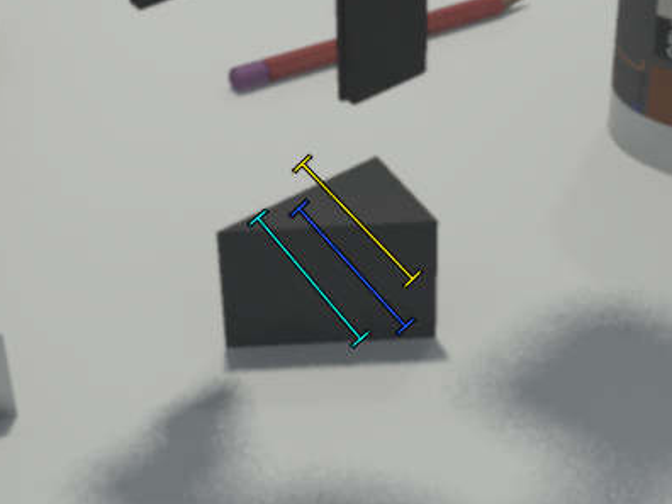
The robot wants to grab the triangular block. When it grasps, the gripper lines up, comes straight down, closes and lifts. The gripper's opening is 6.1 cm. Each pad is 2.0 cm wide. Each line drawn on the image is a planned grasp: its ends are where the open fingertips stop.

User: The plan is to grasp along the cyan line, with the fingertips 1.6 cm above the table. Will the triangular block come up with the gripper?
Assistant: Yes
